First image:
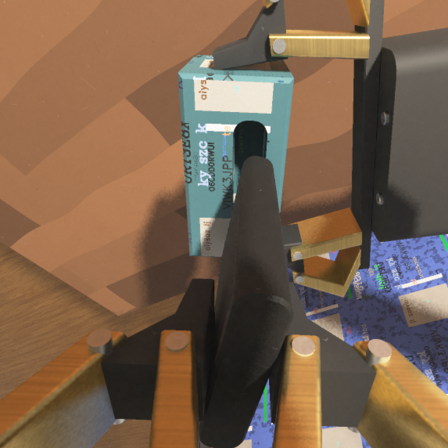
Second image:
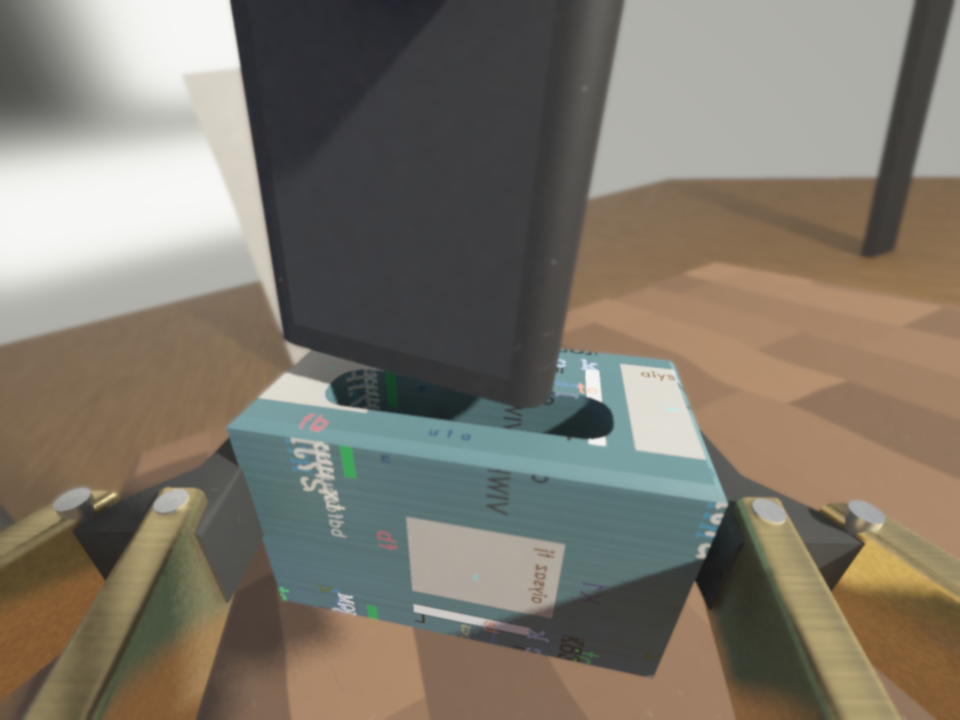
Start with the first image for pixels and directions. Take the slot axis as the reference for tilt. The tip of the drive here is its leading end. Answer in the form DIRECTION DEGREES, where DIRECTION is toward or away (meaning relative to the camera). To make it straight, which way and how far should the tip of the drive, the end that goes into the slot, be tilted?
toward 3

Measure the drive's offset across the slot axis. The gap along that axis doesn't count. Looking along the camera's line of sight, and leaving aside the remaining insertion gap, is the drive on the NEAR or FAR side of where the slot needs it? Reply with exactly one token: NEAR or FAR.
FAR

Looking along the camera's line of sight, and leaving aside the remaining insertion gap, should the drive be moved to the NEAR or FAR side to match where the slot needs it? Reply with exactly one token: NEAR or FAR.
NEAR

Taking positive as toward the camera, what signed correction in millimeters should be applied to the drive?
+10.0 mm

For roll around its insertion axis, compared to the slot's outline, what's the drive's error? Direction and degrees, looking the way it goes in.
Clockwise 11°

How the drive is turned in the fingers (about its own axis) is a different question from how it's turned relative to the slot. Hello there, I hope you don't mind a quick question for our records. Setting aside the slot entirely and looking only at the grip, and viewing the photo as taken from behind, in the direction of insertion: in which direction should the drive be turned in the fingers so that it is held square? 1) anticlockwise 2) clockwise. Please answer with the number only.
1

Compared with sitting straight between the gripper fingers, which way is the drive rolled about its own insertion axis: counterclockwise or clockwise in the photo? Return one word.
clockwise

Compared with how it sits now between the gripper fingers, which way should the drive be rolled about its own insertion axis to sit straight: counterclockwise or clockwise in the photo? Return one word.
counterclockwise

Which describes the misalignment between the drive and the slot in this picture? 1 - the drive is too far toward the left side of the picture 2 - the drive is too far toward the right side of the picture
1
